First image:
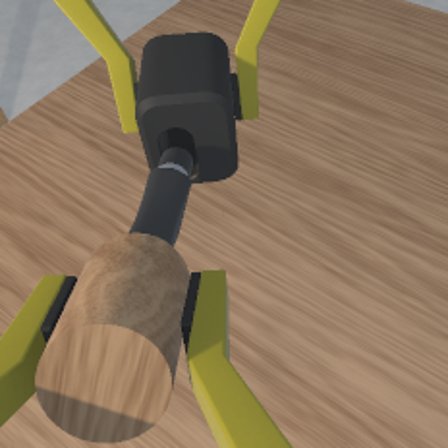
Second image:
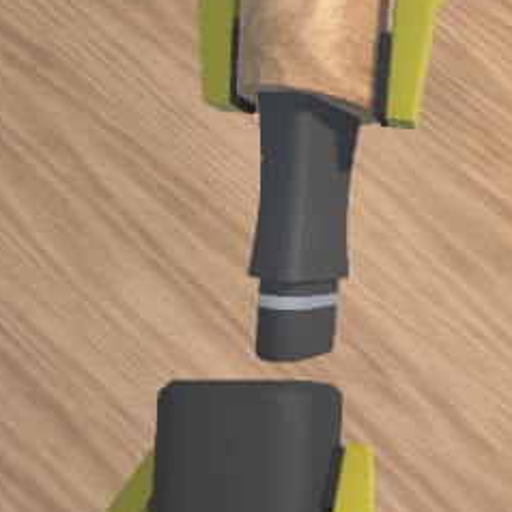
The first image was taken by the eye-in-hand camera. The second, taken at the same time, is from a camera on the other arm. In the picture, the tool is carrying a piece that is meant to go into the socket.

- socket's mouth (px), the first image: [179, 155]
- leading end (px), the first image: [174, 175]
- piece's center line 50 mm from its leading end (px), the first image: [132, 302]
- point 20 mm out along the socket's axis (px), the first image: [178, 207]
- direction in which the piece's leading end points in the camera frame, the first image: [-0.01, -0.49, 0.87]
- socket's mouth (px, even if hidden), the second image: [283, 383]
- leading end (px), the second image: [296, 353]
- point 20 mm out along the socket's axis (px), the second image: [286, 281]
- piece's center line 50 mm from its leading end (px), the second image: [313, 90]
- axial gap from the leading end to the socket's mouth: 6 mm
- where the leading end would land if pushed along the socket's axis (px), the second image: [295, 383]
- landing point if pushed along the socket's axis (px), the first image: [174, 161]

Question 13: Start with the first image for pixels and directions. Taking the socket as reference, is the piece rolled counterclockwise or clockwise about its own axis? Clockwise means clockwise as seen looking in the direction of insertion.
clockwise

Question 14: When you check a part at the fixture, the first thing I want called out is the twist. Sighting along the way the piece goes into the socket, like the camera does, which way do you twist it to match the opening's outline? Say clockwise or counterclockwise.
counterclockwise

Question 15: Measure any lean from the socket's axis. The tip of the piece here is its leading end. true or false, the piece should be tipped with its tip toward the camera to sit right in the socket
true

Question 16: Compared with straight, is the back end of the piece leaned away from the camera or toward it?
Toward the camera

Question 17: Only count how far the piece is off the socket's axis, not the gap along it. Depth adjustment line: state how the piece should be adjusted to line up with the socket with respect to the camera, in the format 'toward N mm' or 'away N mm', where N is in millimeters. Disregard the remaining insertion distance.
toward 2 mm

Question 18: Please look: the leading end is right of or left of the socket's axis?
left

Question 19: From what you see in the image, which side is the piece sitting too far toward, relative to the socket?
The left

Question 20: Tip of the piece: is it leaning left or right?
Right.

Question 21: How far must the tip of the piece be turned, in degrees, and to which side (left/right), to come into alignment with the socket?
8 degrees, left

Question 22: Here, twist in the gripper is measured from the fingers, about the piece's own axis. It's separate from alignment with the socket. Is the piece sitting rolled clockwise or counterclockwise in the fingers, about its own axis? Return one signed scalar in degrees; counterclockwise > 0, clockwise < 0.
-18

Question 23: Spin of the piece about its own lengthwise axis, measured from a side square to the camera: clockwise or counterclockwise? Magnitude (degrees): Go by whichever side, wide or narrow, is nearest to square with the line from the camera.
counterclockwise, 5°

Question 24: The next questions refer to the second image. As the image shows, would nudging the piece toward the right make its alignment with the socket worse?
Yes
